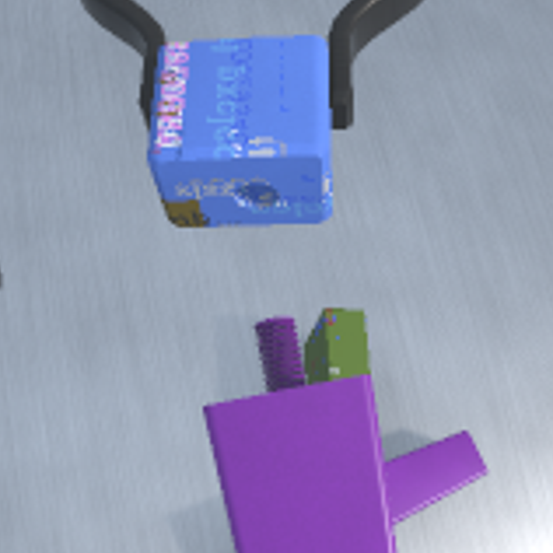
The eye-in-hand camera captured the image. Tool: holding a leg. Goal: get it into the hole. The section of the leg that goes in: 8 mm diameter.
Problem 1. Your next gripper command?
Swing the leg's back end 12° left and 11° to the near side, pivoting on its tip. Move the leg 3.8 mm left and 6.3 mm to the near side. Then push it straight in.
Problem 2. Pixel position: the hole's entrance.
[256, 196]
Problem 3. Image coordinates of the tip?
[274, 322]
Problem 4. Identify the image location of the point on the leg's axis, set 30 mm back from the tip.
[304, 479]
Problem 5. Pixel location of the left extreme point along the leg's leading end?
[253, 325]
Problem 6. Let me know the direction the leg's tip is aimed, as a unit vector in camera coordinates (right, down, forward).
[-0.18, -0.98, 0.05]
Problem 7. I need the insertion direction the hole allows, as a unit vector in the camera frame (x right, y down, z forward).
[0.02, -0.97, 0.23]
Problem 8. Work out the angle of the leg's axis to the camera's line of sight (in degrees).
76°
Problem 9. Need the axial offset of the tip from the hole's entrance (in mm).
23.9 mm
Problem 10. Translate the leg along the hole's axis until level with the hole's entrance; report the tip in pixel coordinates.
[275, 213]
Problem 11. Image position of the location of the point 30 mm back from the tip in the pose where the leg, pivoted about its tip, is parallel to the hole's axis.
[271, 477]
